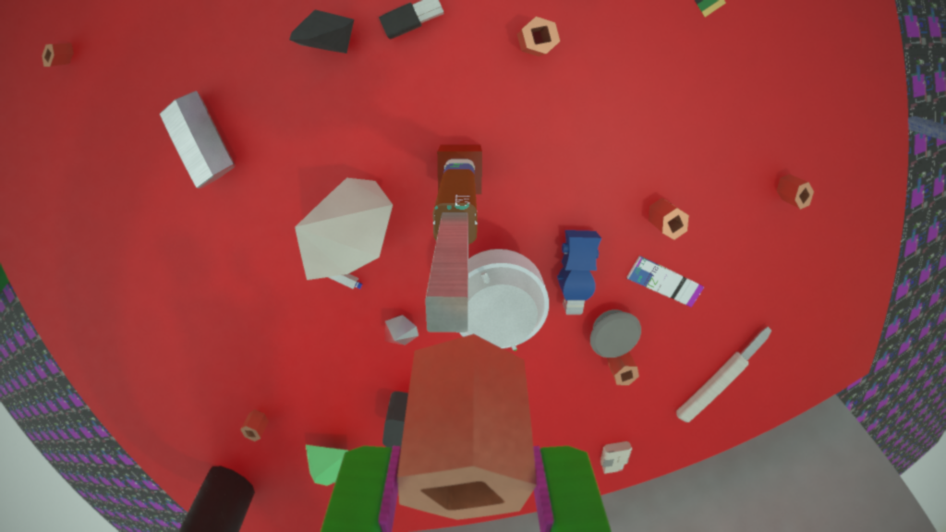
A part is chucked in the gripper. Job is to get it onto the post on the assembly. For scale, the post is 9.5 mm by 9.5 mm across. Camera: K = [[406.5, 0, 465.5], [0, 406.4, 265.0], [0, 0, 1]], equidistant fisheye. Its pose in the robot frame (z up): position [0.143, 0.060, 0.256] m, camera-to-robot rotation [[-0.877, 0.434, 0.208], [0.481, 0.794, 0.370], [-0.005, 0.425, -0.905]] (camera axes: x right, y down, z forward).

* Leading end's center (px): (466, 374)
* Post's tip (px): (447, 314)
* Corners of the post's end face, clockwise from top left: (425, 296), (468, 296), (468, 332), (427, 332)
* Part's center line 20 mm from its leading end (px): (464, 472)
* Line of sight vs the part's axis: 51°
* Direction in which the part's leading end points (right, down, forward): [0.02, -0.58, 0.81]
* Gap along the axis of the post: 20.6 mm
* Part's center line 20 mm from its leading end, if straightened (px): (465, 460)
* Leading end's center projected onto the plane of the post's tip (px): (466, 314)

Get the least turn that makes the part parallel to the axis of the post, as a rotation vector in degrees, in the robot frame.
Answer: [9, -6, 0]

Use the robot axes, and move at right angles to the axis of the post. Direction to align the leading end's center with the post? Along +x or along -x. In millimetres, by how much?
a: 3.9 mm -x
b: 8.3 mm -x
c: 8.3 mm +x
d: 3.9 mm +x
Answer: d

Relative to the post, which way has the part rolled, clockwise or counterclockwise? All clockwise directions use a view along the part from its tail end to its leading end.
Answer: Counterclockwise

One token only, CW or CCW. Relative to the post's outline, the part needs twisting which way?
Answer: CW

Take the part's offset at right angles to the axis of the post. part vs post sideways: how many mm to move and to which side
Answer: 4.5 mm, left

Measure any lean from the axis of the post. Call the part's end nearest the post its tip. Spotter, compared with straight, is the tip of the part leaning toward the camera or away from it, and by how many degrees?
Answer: Toward the camera, 11°

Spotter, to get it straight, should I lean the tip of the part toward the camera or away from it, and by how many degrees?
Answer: Away from the camera, 11°
